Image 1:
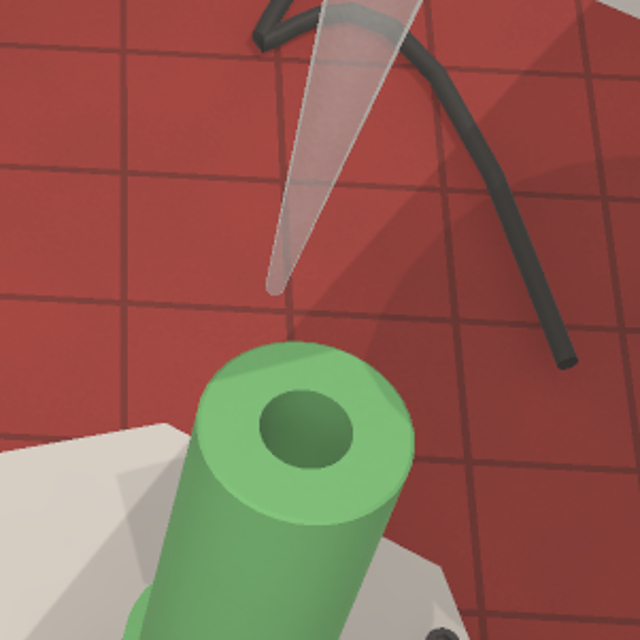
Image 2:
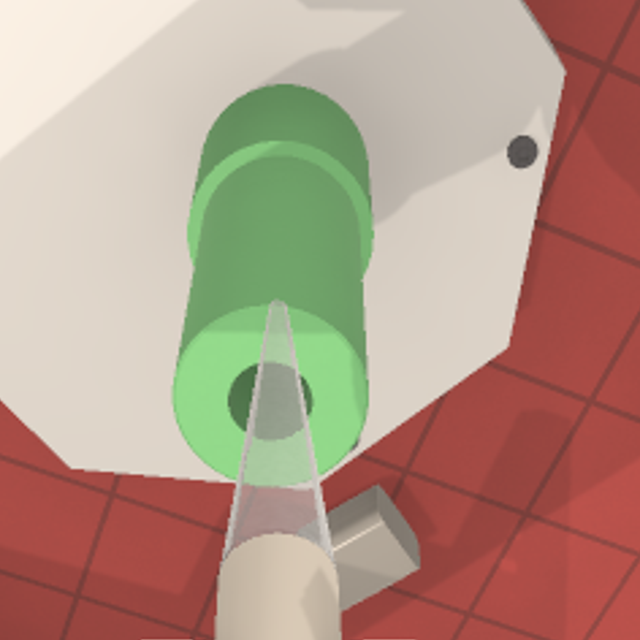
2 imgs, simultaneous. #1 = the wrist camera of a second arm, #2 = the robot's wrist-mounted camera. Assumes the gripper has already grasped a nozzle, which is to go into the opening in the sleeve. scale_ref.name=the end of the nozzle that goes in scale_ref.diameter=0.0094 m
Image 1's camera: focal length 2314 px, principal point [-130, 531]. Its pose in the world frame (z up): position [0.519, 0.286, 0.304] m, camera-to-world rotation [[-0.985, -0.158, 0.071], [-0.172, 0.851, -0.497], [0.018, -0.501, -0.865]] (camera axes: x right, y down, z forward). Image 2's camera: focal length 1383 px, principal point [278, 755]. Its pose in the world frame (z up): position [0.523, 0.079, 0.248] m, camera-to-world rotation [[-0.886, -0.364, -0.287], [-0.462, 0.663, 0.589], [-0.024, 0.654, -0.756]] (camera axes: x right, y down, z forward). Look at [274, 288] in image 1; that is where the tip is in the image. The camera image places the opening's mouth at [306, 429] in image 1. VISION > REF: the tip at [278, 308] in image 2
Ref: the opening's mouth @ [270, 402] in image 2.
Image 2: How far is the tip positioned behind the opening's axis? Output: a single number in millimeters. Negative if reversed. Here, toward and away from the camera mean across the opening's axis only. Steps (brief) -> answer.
Image 2: tip at [278, 308], opening at [270, 402]
Image 1: tip at [274, 288], opening at [306, 429]
Let g be the gap along the axis, d the offset away from image 2's camera, and s the offset to the right in image 2
s ≈ 0.2 mm
In image 2 it looks -9.8 mm out along the axis: 0.45 g + 0.89 d = -9.8
In image 1 it looks 13.2 mm out along the axis: 0.57 g - 0.68 d + 0.47 s = 13.2
Solving: g = 6.1 mm, d = -14.1 mm
Final answer: -14.1
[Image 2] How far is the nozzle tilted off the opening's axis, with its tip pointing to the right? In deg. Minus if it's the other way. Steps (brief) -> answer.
Tip at [278, 308]
50 mm back along its center line: [278, 571]
If it were straight, that would be at [263, 563]
The difference has a component of 15.4 px to the right
At about 12.43 px/mm, that's 15.4 / 12.43 = 1.2 mm
Its tail end leans asin(1.2 / 50) = 1° that way, so its tip points to the left
Final answer: -1
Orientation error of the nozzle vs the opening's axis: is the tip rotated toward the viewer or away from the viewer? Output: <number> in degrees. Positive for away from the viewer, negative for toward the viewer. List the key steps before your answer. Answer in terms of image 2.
Tip at [278, 308]
50 mm back along its center line: [278, 571]
If it were straight, that would be at [263, 563]
The difference has a component of 6.9 px away from the viewer
At about 10.5 px/mm, that's 6.9 / 10.5 = 0.7 mm
Its tail end leans asin(0.7 / 50) = 1° that way, so its tip points toward the viewer
Final answer: -1
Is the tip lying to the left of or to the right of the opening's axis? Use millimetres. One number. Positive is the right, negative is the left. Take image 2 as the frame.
0.2
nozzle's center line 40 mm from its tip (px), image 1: [359, 33]
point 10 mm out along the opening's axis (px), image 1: [323, 376]
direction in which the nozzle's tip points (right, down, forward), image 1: [-0.05, 0.50, 0.87]
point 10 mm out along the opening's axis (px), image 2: [267, 443]
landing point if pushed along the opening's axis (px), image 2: [279, 285]
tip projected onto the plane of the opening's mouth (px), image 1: [264, 322]
